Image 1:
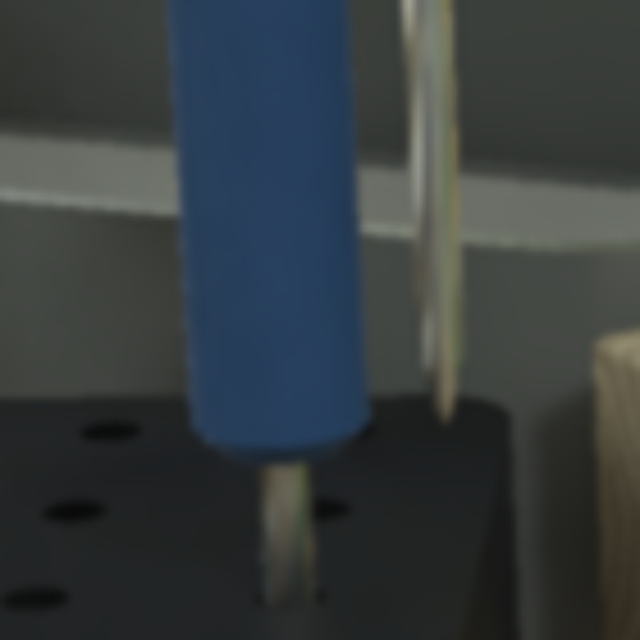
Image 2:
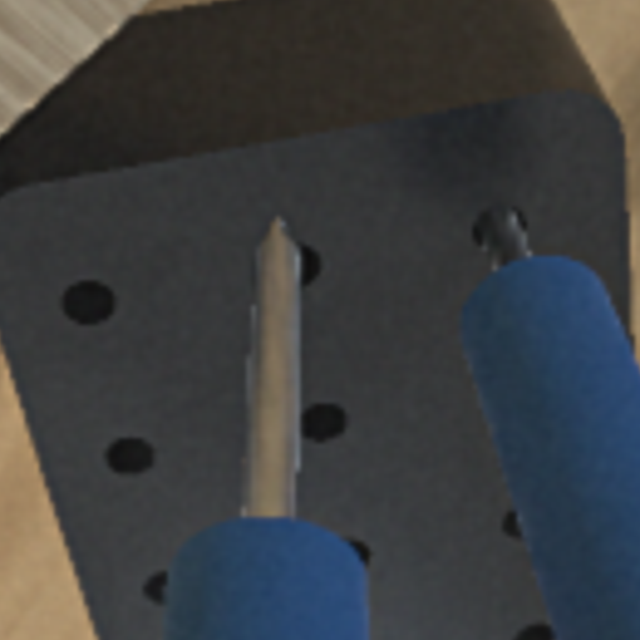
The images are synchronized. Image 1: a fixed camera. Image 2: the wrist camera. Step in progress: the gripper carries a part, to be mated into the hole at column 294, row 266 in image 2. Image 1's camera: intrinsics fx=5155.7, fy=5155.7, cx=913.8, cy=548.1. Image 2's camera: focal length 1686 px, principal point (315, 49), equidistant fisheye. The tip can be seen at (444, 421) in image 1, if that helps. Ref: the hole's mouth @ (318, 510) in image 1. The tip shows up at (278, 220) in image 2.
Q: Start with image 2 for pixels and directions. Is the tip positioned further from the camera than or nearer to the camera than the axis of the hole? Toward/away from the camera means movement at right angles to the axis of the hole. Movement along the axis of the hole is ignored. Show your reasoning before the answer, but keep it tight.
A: Image 2: tip at (278, 220), hole at (294, 266)
Image 1: tip at (444, 421), hole at (318, 510)
Let g be the gap along the axis, d the offset away from image 2's camera, and s the offset to the right in image 2
s ≈ -0.5 mm
In image 2 it looks -3.7 mm out along the axis: 0.58 g + 0.81 d = -3.7
In image 1 it looks 5.8 mm out along the axis: 0.94 g + 0.04 d - 0.34 s = 5.8
Solving: g = 6.4 mm, d = -9.1 mm
Answer: Nearer

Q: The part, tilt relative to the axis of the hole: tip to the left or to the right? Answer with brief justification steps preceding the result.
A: Tip at (278, 220)
30 mm back along its center line: (269, 497)
If it were straight, that would be at (329, 485)
The difference has a component of 61.0 px to the left
At about 16.26 px/mm, that's 61.0 / 16.26 = 3.8 mm
Its rear end leans asin(3.8 / 30) = 7° that way, so its tip points to the right
Answer: Right
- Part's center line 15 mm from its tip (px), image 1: (435, 209)
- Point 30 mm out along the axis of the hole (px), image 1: (297, 97)
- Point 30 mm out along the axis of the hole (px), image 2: (344, 516)
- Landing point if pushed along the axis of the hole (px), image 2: (270, 176)
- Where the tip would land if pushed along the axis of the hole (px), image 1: (448, 505)

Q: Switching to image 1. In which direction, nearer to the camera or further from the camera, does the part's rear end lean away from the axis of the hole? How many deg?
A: 7 deg further

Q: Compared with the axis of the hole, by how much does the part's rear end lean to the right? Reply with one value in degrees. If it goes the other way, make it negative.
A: 0
